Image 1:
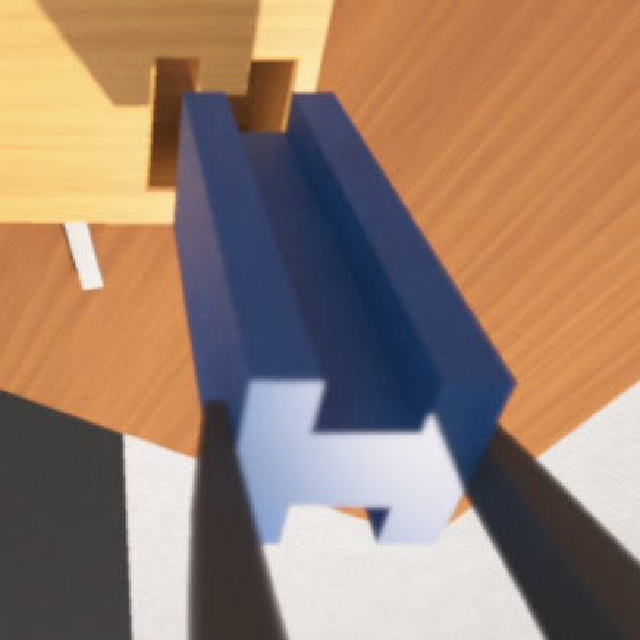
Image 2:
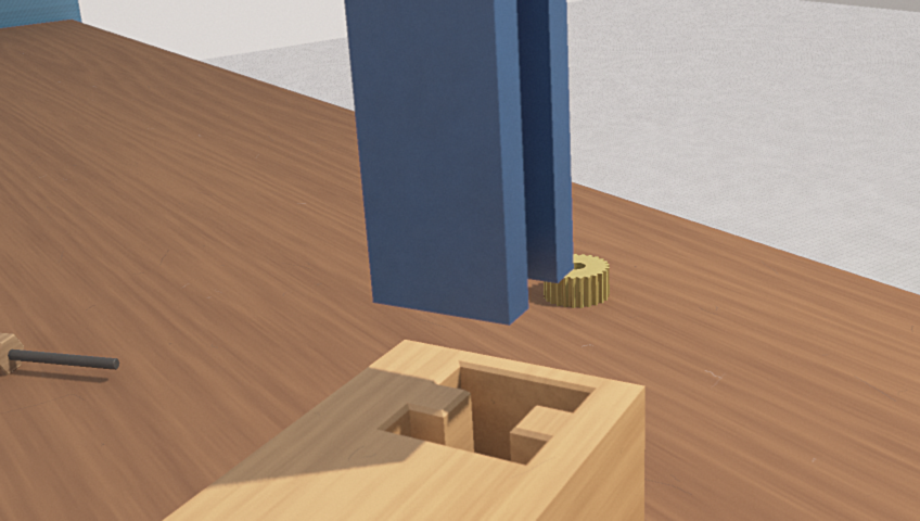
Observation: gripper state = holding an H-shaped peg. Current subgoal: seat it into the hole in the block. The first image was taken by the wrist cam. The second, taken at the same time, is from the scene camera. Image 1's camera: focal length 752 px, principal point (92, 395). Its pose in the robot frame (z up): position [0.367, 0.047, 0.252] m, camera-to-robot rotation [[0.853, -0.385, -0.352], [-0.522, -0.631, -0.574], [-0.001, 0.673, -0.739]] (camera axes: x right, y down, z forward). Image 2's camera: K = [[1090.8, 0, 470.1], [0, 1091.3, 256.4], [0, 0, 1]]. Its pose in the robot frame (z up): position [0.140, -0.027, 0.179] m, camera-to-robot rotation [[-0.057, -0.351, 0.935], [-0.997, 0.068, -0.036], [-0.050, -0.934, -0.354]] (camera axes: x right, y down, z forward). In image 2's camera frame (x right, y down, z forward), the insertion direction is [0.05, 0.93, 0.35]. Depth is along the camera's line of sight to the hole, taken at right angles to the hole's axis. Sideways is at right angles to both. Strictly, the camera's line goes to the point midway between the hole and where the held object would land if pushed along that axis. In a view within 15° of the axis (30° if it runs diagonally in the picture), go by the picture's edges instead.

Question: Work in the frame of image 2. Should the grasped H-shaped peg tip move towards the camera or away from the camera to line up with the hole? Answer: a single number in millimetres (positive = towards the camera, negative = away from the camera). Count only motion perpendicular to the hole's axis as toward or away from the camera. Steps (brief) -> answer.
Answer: Image 2: leading end at (475, 285), hole at (489, 408)
Image 1: leading end at (247, 162), hole at (217, 128)
Let g be the gap along the axis, d the offset away from image 2's camera, and s the offset to the right in image 2
s ≈ -1.6 mm
In image 2 it looks 26.2 mm out along the axis: 0.88 g + 0.48 d = 26.2
In image 1 it looks 4.3 mm across the axis (right is positive): 0.99 d + 0.12 s = 4.3
Solving: g = 27.3 mm, d = 4.5 mm
So: 4.5

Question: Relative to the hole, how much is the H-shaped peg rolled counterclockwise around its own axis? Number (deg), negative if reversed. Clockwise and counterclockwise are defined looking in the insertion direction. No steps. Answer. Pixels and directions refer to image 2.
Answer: 1

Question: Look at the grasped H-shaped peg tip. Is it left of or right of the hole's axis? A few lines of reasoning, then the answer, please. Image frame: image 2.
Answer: Leading end at (475, 285), hole at (489, 408)
Gap along the axis ≈ 27.4 mm
Pushed straight in, it lands at (481, 398)
Its miss has a component of 7.0 px left
Scale that way ≈ 4.5 px/mm
Offset = 7.0 / 4.5 = 1.6 mm
So: left

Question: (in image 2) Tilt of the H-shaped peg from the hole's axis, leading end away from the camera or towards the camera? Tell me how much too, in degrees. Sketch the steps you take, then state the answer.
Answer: Leading end at (475, 285)
50 mm back along its center line: (461, 53)
If it were straight, that would be at (463, 53)
The difference has a component of 0.0 px towards the camera
At about 0.9 px/mm, that's 0.0 / 0.9 = 0.0 mm
Its tail end leans asin(0.0 / 50) = 0° that way
So: 0°

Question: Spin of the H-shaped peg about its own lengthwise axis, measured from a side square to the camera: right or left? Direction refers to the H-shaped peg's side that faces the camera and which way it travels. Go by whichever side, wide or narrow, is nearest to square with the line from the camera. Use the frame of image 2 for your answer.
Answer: left
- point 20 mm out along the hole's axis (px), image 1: (227, 162)
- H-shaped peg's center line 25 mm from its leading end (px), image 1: (266, 216)
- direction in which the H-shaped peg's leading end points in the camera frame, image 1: [0.00, -0.67, 0.74]
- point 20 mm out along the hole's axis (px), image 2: (485, 325)
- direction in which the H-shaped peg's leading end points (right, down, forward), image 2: [0.06, 0.93, 0.35]
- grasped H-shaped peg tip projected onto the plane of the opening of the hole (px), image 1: (231, 114)

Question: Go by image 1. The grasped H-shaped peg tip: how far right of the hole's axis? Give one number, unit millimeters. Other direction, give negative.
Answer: 4.4

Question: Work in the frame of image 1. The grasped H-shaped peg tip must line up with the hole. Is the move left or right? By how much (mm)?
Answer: 4.4 mm left
